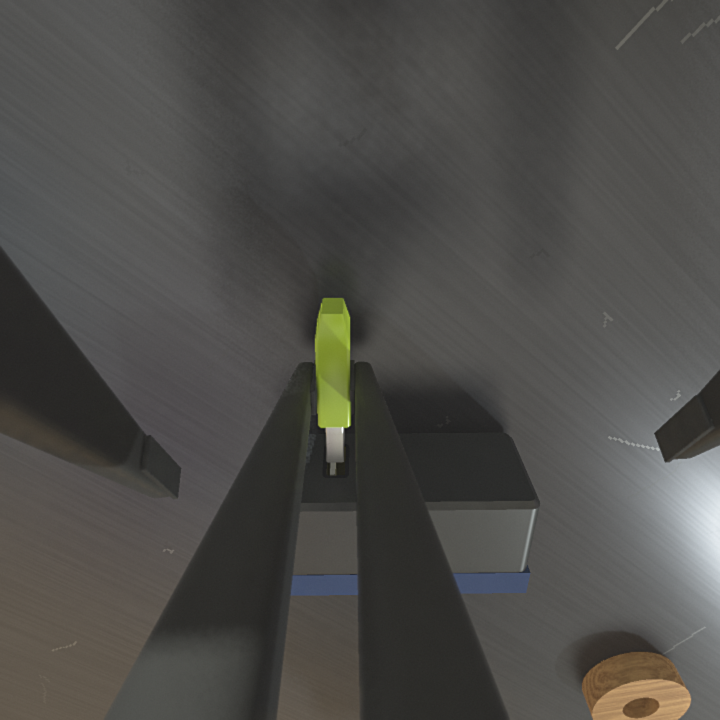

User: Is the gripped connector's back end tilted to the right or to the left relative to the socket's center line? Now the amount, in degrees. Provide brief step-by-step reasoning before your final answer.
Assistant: Tip at [335, 448]
30 mm back along its center line: [333, 349]
If it were straight, that would be at [333, 349]
The difference has a component of 0.0 px to the right
At about 4.12 px/mm, that's 0.0 / 4.12 = 0.0 mm
Its back end leans asin(0.0 / 30) = 0° that way
=> 0°
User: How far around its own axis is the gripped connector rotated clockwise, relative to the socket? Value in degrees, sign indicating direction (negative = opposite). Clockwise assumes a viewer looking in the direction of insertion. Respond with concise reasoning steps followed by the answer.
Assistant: Across its tip, its midline runs from [327, 448] to [344, 448]
Matched to the socket, that would run from [327, 448] to [344, 448]
So it's rolled about 0°
=> 0
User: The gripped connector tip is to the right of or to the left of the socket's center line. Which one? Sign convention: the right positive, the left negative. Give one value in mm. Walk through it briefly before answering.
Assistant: Tip at [335, 448], socket at [336, 460]
Gap along the axis ≈ 3.8 mm
Pushed straight in, it lands at [336, 459]
Its miss has a component of 0.1 px to the left
Scale that way ≈ 3.67 px/mm
Offset = 0.1 / 3.67 = 0.0 mm
=> 0.0
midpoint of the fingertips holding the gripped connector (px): [334, 370]
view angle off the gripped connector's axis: 52°
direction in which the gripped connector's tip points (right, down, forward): [0.00, 0.88, 0.48]
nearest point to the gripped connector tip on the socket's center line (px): [336, 449]
